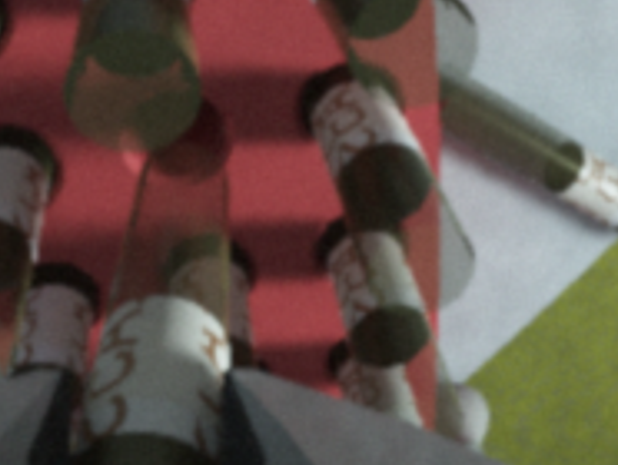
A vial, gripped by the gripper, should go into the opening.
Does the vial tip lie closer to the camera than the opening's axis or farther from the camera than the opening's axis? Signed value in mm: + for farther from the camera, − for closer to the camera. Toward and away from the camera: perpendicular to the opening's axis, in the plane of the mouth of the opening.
0.0
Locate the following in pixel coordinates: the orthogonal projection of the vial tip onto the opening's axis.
(179, 183)
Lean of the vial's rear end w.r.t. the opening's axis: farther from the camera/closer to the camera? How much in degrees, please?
closer, 4 deg
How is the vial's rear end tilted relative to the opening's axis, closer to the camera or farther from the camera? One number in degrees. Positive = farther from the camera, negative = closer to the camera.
-4
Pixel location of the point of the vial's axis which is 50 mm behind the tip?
(167, 310)
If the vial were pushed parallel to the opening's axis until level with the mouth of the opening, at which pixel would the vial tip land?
(180, 138)
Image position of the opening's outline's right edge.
(226, 136)
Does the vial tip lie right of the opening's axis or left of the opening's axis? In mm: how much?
right, 1.0 mm
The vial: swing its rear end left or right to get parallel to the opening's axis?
right
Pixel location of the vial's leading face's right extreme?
(225, 182)
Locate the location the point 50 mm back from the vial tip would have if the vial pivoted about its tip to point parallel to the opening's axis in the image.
(193, 327)
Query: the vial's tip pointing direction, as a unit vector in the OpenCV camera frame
[0.09, -0.63, 0.77]
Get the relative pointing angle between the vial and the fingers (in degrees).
27 deg
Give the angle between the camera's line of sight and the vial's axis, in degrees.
27 deg
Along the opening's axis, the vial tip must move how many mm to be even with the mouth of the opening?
22.3 mm
